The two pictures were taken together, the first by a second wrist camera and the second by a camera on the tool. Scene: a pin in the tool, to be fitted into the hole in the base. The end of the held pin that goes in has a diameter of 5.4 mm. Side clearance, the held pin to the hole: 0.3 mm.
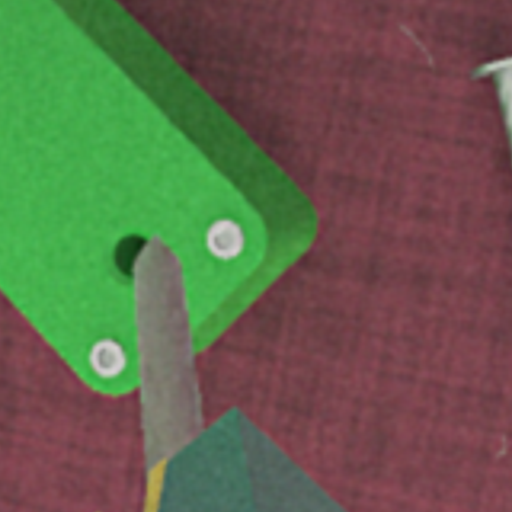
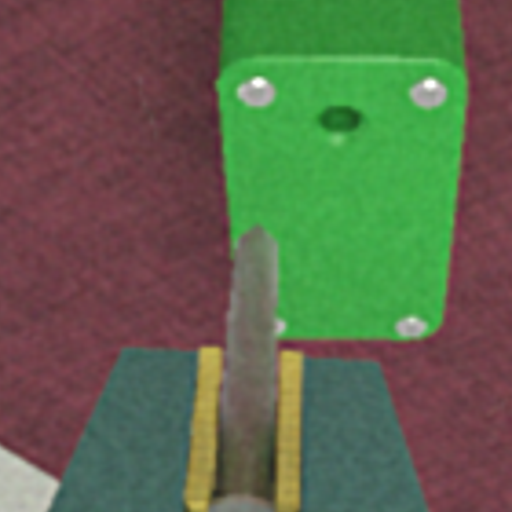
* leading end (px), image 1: (154, 237)
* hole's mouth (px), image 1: (131, 256)
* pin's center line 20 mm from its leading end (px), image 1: (162, 322)
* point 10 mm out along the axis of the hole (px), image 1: (105, 263)
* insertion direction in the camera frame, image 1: [0.25, -0.11, 0.96]
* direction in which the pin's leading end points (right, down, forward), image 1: [-0.10, -0.47, 0.88]
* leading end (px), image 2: (257, 226)
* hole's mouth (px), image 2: (339, 125)
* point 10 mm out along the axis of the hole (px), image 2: (340, 177)
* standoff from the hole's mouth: 22.7 mm
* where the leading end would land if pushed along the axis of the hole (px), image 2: (262, 102)
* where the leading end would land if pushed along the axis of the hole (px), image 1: (207, 225)
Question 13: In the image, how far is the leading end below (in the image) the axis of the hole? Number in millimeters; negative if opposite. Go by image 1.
-1.6
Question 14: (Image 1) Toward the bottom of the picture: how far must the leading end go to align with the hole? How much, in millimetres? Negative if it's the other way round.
1.6
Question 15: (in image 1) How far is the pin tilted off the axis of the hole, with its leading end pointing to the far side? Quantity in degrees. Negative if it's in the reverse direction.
15
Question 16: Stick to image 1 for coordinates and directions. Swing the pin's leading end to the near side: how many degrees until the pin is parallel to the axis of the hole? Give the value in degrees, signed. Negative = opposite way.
15
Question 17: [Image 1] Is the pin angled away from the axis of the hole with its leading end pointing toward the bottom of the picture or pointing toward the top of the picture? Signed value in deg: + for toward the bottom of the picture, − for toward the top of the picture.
-26
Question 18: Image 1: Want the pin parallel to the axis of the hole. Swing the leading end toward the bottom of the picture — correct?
yes
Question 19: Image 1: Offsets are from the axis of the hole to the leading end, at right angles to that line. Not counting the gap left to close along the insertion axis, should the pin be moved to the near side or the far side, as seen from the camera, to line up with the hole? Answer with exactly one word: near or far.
far
